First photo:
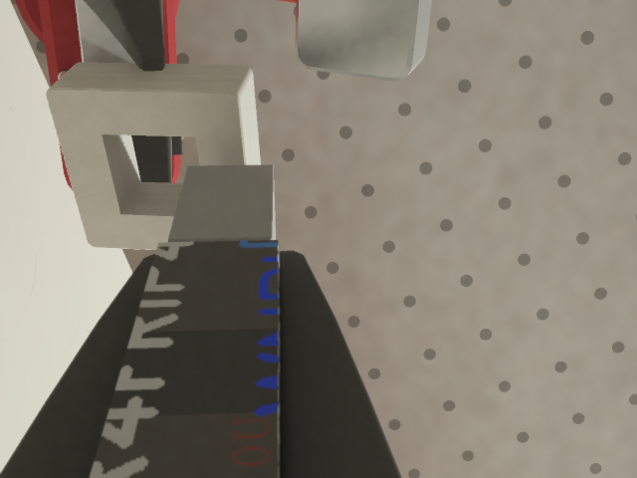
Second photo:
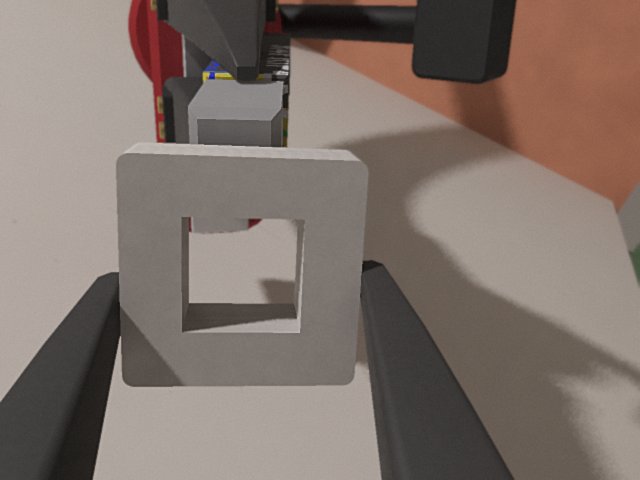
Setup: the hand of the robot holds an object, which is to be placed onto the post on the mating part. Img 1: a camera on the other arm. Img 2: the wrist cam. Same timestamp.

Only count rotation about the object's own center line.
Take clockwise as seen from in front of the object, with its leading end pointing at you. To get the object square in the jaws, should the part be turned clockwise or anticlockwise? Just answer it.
clockwise

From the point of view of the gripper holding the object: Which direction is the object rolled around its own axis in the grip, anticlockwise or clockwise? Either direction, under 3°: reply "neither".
clockwise

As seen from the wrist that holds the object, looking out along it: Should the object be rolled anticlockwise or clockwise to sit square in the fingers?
anticlockwise

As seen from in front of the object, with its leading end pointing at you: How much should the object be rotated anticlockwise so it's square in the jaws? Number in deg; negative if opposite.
-5.0
